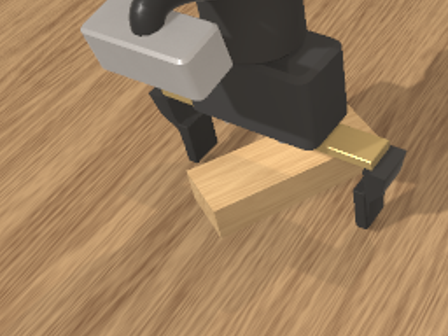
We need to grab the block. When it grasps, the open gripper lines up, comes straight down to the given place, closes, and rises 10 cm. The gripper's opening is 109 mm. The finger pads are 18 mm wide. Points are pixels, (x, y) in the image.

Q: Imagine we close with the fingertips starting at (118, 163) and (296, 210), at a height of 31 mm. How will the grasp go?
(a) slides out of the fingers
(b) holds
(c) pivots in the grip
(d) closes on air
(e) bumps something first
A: d
